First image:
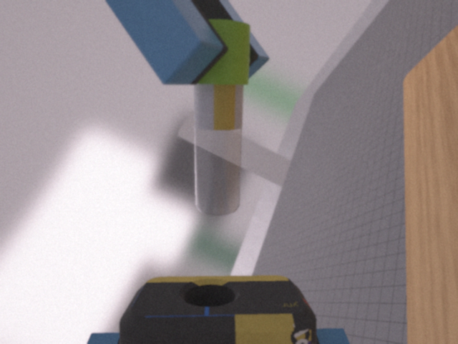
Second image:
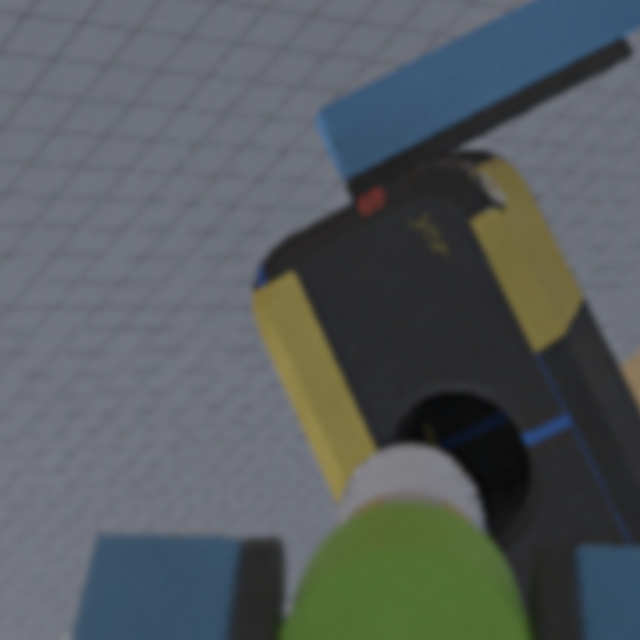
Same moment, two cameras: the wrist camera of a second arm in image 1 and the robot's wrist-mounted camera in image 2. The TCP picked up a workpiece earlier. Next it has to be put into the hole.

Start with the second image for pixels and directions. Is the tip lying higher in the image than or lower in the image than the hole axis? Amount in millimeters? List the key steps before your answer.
Tip at [409, 521], hole at [456, 471]
Gap along the axis ≈ 21.7 mm
Pushed straight in, it lands at [461, 440]
Its miss has a component of 31.0 px toward the top of the picture
Scale that way ≈ 12.12 px/mm
Offset = 31.0 / 12.12 = 2.6 mm
Final answer: higher, 2.6 mm
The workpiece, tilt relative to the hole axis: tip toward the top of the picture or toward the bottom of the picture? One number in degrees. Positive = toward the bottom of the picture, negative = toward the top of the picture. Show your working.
Tip at [409, 521]
20 mm back along its center line: [407, 590]
If it were straight, that would be at [338, 630]
The difference has a component of 41.8 px toward the top of the picture
At about 17.95 px/mm, that's 41.8 / 17.95 = 2.3 mm
Its tail end leans asin(2.3 / 20) = 7° that way, so its tip points toward the bottom of the picture
Final answer: 7
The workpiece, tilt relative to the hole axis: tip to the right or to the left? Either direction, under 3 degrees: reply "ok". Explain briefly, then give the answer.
Tip at [409, 521]
20 mm back along its center line: [407, 590]
If it were straight, that would be at [338, 630]
The difference has a component of 66.9 px to the right
At about 16.22 px/mm, that's 66.9 / 16.22 = 4.1 mm
Its tail end leans asin(4.1 / 20) = 12° that way, so its tip points to the left
Final answer: left
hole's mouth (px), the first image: [209, 291]
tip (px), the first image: [217, 207]
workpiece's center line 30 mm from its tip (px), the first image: [218, 76]
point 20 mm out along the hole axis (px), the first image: [209, 212]
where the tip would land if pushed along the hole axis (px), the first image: [217, 294]
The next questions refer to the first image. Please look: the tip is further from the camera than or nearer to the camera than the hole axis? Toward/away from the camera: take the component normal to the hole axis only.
nearer
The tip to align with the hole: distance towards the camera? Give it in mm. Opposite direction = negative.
-1.7
